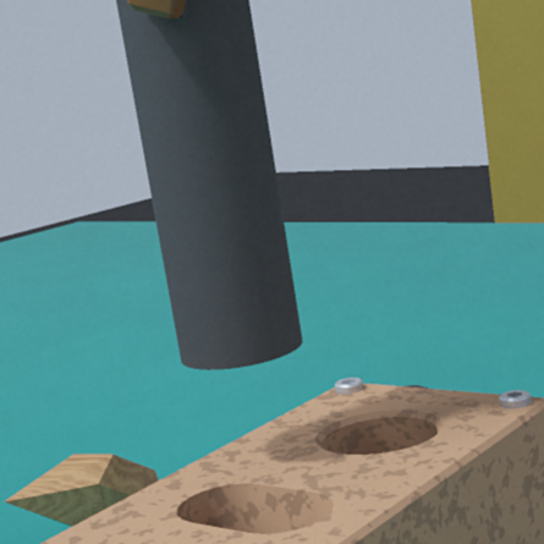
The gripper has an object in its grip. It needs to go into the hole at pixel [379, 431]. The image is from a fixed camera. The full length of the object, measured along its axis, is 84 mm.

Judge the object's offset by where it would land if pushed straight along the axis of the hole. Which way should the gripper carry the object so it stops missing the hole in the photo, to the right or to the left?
It should carry it to the right.

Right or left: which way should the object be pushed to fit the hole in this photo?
It should be pushed to the right.

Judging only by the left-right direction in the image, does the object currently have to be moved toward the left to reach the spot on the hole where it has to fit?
No

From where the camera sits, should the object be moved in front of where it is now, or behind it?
behind

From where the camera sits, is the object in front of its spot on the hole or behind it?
in front

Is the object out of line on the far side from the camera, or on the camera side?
On the camera side, 8 mm.
